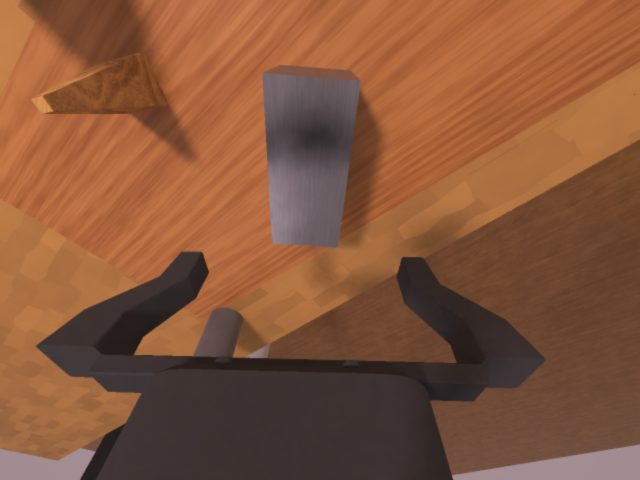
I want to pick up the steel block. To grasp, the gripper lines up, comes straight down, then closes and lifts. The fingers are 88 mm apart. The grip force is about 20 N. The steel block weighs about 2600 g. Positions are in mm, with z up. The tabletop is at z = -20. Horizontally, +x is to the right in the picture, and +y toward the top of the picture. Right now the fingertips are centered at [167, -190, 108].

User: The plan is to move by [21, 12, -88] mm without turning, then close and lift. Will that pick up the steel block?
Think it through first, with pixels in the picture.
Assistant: Open fingertips: [278, 165] and [404, 168]
Their height above the table: 40 mm
Way in: a finger hits the steel block at [272, 188].
Answer: No
